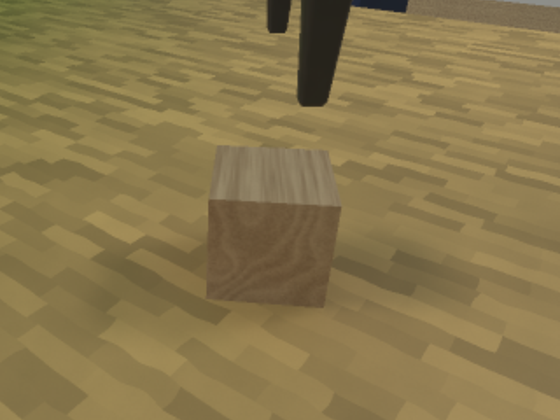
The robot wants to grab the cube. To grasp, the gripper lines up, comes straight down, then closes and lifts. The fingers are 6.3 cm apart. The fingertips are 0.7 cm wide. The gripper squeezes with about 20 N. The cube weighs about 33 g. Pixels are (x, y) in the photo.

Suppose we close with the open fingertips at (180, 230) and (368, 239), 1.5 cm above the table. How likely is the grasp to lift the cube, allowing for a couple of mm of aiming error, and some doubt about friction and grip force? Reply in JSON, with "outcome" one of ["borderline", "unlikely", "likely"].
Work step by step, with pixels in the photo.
Way in: clear.
The fingers overlap it by 2.3 cm from their tips.
Width at the pads: 3.7 cm
Once gripped, the pads press on it head-on.
Weight: about 33 g
Center of mass: (268, 223), 0.1 cm horizontally from the middle of where it's gripped
The pads can hold that.
Answer: {"outcome": "likely"}
